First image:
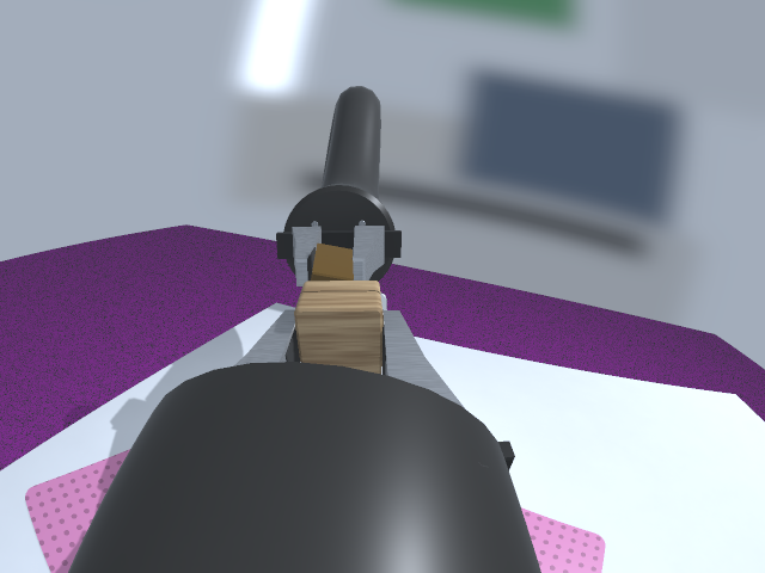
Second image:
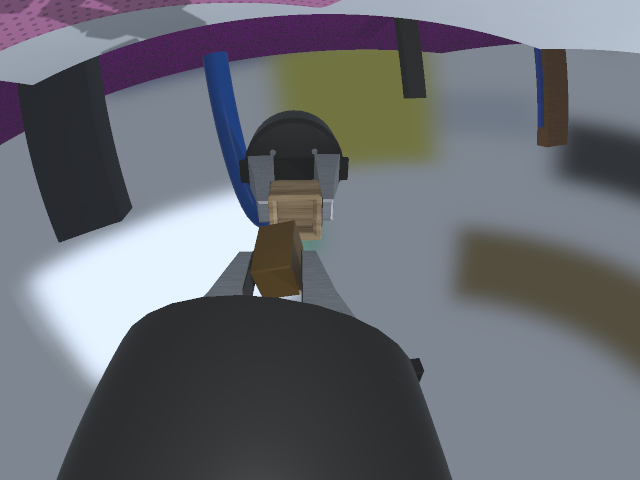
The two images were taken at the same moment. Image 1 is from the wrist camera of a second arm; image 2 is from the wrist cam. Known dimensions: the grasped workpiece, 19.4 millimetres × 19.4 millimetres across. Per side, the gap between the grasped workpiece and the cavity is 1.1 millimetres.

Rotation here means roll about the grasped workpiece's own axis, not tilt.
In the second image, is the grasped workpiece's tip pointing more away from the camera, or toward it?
away
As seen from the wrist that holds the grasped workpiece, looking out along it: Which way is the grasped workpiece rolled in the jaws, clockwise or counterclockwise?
counterclockwise
